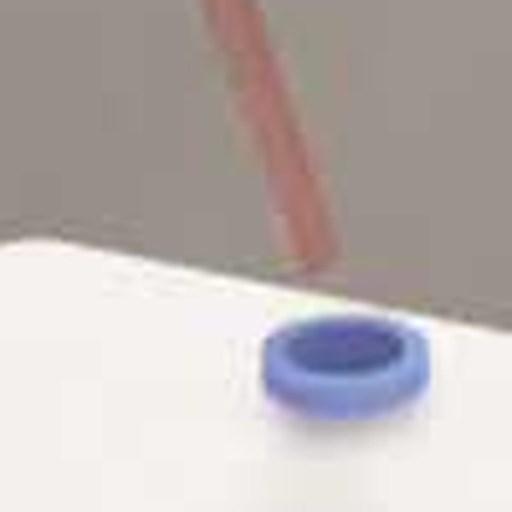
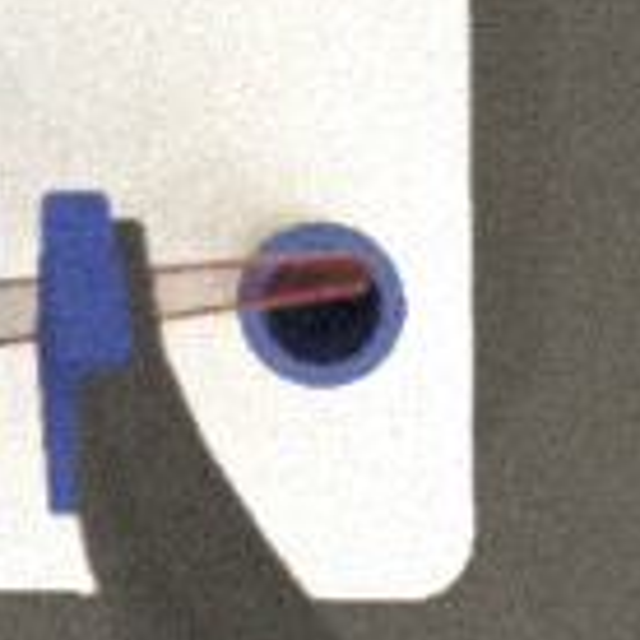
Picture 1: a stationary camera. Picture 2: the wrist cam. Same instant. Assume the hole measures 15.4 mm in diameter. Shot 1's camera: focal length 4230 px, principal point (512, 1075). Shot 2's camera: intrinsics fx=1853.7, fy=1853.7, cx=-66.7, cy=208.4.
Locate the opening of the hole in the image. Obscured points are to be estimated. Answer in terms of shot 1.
(344, 349)

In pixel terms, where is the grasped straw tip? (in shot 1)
(315, 260)

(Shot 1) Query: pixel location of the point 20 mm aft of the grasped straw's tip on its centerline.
(275, 137)

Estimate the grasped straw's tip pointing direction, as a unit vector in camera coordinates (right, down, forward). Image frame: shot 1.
[0.21, 0.59, 0.78]

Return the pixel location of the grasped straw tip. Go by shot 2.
(352, 271)

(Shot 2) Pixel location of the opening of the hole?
(321, 306)

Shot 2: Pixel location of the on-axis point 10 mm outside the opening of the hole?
(322, 316)

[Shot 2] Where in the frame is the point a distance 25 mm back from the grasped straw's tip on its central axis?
(277, 280)

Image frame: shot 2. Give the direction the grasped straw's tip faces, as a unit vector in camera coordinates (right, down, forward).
[0.53, -0.01, 0.85]

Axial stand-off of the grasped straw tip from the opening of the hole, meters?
0.0093 m

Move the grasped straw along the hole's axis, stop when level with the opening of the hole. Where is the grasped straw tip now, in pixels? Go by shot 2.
(350, 263)

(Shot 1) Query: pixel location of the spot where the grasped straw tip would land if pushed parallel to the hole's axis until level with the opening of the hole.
(318, 328)

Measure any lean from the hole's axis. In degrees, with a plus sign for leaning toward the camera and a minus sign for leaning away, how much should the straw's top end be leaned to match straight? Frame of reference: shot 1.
-16.7°

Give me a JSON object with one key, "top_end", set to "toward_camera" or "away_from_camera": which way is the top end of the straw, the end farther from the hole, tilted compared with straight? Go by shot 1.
{"top_end": "toward_camera"}

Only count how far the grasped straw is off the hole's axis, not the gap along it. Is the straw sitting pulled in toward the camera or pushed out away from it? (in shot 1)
Pushed out away from the camera, 5.9 mm.

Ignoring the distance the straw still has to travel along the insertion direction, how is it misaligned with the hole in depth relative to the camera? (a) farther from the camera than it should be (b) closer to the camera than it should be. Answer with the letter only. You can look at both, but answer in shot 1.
a

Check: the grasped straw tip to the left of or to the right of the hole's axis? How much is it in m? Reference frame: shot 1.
Left, 0.0032 m

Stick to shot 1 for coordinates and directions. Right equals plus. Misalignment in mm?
-3.2 mm

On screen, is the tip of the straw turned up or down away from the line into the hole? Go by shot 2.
down

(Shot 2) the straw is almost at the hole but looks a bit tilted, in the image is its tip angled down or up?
its tip is angled down.
